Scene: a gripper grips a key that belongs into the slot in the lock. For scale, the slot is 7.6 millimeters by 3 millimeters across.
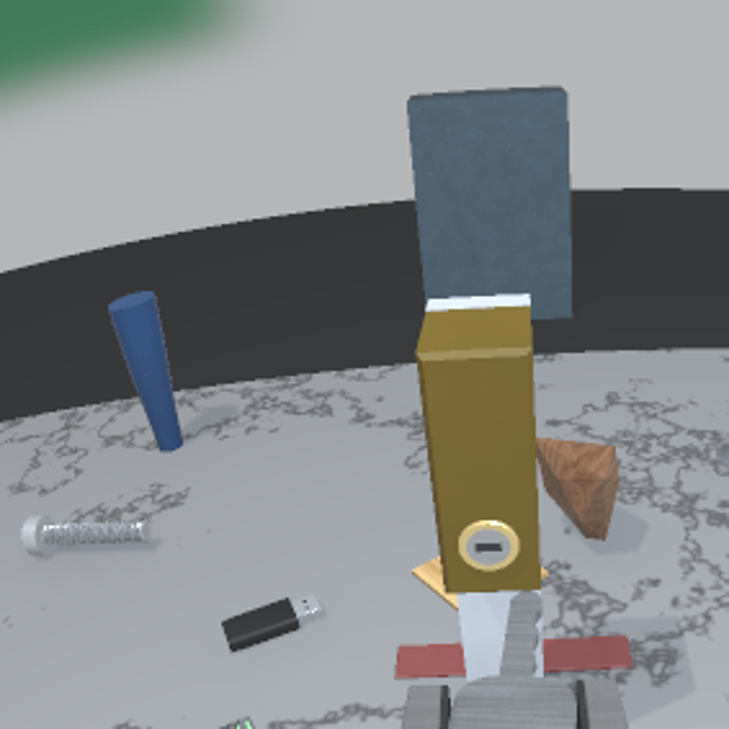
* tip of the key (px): (529, 595)
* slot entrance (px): (488, 547)
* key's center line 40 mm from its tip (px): (514, 719)
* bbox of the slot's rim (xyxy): [475, 542, 501, 552]
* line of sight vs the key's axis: 31.6 deg
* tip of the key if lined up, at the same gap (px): (483, 709)
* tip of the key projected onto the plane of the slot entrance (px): (524, 443)
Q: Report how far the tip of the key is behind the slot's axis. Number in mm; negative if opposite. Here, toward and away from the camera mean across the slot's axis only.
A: -34.8
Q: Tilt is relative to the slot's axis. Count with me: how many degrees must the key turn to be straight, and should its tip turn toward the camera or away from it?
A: 8.4 degrees, toward the camera.
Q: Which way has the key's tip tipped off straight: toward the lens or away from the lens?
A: Away from the lens, by 8.4°.
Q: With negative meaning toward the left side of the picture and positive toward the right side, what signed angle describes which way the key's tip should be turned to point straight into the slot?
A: -4.9°
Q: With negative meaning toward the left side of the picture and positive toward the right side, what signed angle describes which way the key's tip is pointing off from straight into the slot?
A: +4.9°
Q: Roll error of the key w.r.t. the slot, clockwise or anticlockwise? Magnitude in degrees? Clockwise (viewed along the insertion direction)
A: Unclear from this view: somewhere between 27.0 deg clockwise and 4.0 deg anticlockwise. I'd look again from closer, or from another side.
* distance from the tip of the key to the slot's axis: 36.2 mm
